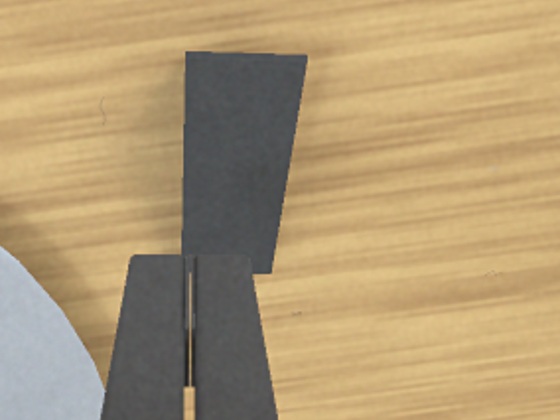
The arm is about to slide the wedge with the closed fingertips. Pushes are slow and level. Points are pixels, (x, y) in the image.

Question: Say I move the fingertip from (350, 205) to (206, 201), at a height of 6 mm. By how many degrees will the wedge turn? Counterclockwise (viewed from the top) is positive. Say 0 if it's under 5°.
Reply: -50

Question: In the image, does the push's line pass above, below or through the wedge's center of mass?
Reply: Below it
